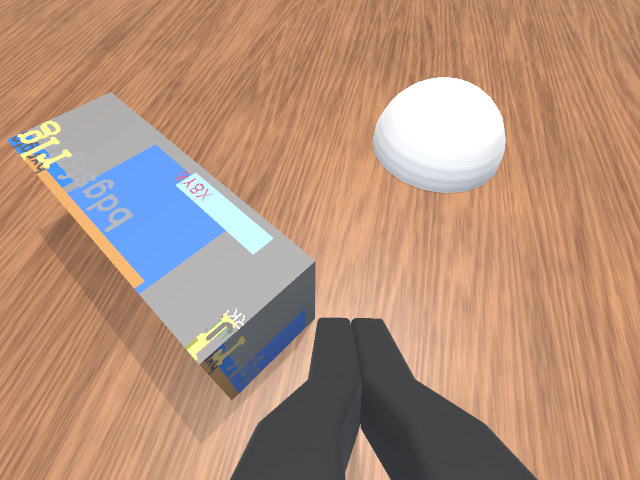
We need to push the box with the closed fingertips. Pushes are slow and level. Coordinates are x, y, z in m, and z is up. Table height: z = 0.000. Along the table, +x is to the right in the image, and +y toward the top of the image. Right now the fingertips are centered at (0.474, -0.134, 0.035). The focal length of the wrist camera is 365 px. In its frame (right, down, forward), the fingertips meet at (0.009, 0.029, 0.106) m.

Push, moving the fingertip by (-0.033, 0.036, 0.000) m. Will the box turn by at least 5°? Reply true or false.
true

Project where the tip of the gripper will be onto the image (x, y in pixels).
(249, 236)
